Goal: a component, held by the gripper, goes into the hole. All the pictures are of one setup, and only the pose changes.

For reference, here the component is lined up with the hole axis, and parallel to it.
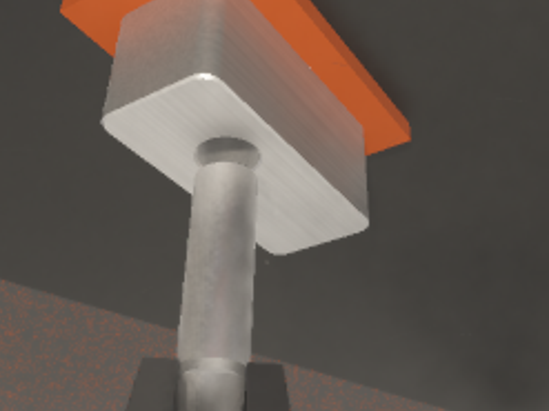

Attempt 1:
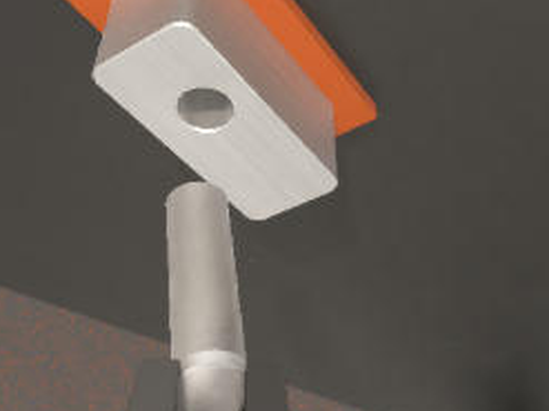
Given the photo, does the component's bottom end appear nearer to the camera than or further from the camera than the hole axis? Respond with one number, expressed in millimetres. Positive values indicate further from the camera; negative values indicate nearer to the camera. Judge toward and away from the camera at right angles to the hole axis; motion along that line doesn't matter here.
1.6
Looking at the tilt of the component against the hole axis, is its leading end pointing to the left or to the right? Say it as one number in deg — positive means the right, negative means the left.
-8
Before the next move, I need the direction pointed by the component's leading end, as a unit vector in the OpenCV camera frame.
[-0.14, -0.69, 0.71]

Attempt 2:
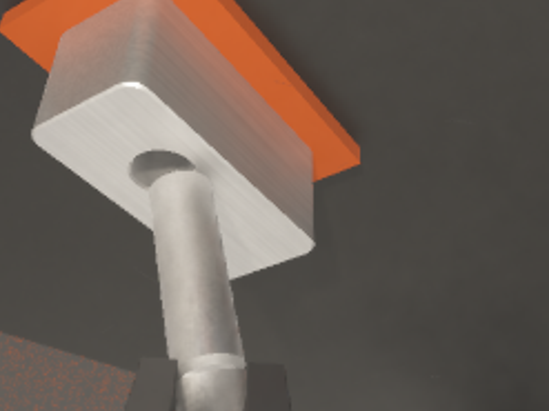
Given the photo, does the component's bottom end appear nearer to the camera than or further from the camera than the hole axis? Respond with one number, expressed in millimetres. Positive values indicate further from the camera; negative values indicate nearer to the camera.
1.8
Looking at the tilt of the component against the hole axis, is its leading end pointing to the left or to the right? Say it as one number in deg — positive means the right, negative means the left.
-12
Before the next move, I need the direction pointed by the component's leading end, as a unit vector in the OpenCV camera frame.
[-0.21, -0.75, 0.62]

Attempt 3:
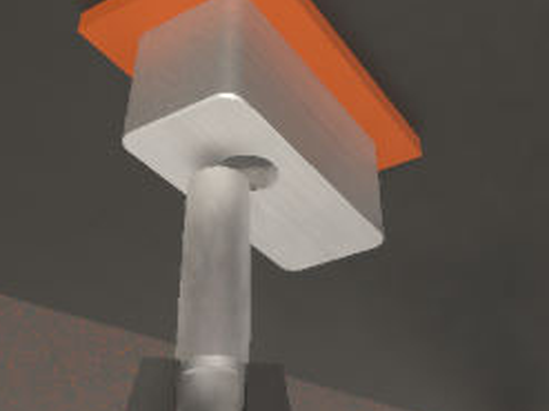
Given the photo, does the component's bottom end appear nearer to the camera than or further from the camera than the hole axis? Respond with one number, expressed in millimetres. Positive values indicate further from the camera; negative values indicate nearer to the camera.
-0.3
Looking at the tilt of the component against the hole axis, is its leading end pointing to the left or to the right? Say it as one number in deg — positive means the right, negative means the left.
-1
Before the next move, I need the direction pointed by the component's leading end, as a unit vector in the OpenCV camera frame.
[-0.03, -0.78, 0.63]

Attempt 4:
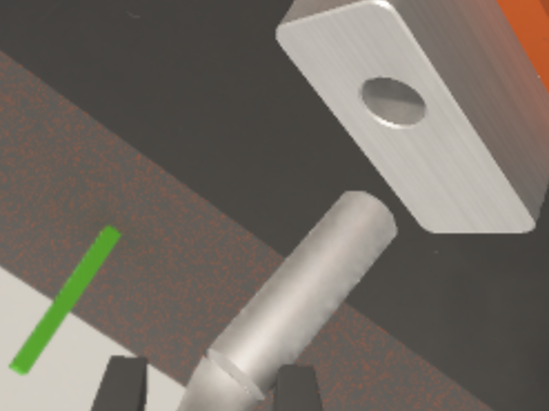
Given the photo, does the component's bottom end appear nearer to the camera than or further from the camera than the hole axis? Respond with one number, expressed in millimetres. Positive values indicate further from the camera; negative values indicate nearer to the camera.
10.7
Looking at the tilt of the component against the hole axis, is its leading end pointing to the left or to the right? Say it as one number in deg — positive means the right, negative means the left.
13
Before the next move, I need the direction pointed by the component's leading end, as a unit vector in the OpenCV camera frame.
[0.63, -0.66, 0.42]

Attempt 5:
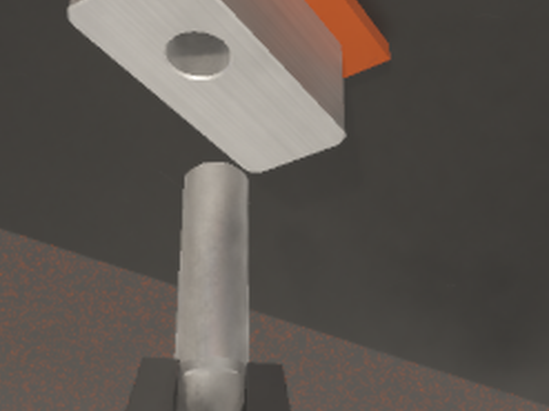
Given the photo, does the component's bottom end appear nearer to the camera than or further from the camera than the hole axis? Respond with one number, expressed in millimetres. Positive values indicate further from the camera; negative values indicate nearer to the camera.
13.2
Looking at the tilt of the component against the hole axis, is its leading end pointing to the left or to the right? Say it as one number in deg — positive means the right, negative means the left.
-3
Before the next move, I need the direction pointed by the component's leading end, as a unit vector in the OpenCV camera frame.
[-0.04, -0.80, 0.60]

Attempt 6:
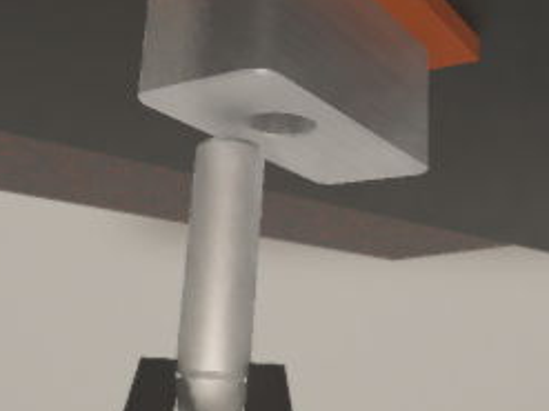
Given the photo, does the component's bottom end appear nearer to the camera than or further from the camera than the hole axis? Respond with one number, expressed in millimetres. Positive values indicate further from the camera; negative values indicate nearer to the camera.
3.6
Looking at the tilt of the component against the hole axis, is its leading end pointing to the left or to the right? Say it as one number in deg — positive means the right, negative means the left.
1
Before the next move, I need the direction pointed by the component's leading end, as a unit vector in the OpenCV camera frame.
[0.06, -0.95, 0.30]

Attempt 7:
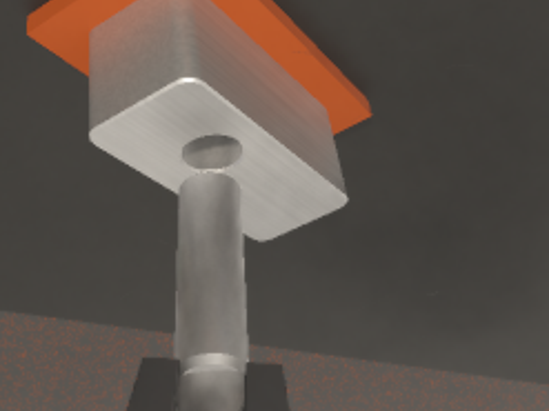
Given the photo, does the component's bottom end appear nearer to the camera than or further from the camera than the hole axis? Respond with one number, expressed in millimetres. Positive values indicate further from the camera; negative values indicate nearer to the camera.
-0.9
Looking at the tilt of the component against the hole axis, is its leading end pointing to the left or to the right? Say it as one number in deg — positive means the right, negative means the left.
4
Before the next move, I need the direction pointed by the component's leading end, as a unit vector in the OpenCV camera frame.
[-0.07, -0.75, 0.66]
